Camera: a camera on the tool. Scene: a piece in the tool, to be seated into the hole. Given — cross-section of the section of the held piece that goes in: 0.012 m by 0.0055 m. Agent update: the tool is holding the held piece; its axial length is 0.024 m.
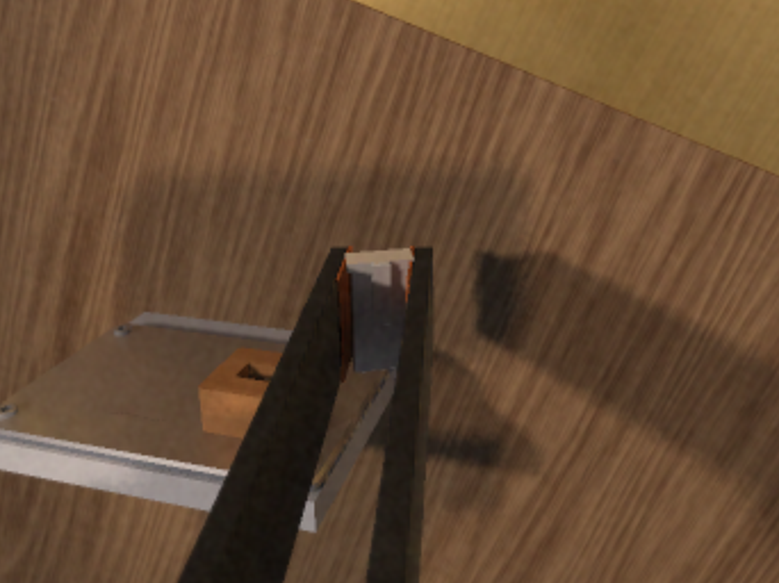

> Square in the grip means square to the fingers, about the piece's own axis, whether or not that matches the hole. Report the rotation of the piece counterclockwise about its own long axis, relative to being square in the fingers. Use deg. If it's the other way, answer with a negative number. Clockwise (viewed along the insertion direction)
13

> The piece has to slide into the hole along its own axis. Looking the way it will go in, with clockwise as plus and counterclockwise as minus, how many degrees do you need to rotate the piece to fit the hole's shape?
+27°

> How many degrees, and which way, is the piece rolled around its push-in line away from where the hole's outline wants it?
27° counterclockwise.

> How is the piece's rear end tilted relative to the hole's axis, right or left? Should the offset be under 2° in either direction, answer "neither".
neither

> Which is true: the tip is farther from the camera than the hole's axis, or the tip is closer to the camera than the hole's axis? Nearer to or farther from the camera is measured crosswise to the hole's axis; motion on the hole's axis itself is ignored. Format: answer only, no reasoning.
Closer
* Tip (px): [381, 363]
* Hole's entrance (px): [266, 373]
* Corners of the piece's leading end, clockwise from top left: [351, 360], [407, 354], [411, 367], [354, 373]
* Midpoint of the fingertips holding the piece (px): [383, 294]
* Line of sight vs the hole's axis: 59°
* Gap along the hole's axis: 7 mm
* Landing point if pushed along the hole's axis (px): [382, 392]
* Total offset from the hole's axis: 28 mm
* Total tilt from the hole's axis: 1°
